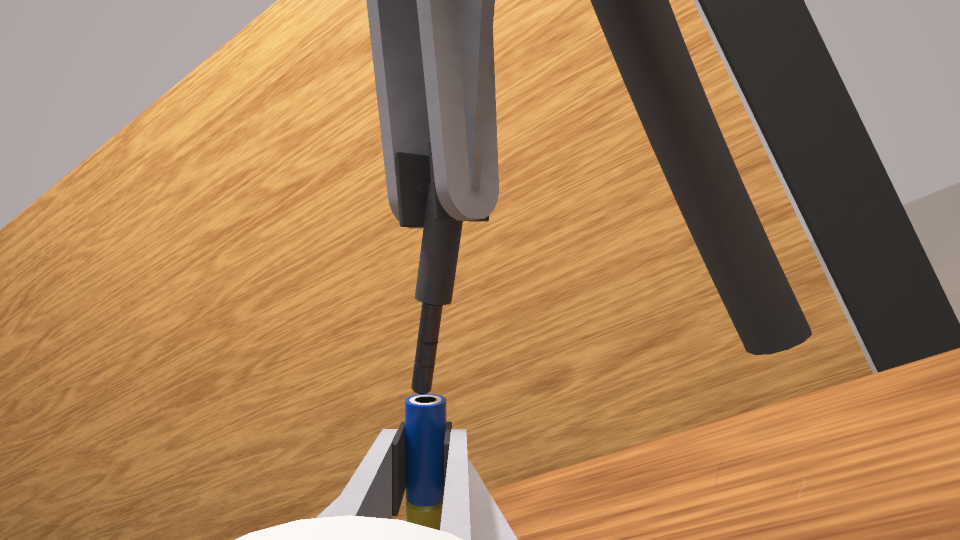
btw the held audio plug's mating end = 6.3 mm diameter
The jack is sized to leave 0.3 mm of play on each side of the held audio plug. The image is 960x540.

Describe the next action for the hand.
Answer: Tilt the held audio plug's tail end 7 degrees left and 8 degrees farther from the camera, pivoting on its leading end. Shift the held audio plug 1.5 mm right and 1.4 mm closer to the camera. Then push it straight in.
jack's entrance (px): (425,399)
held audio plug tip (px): (420,391)
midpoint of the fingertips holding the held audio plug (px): (444,223)
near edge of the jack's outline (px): (425,403)
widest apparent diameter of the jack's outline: 22 px
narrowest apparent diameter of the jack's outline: 7 px
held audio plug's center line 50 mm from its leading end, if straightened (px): (419,231)
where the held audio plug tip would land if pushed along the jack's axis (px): (420,398)
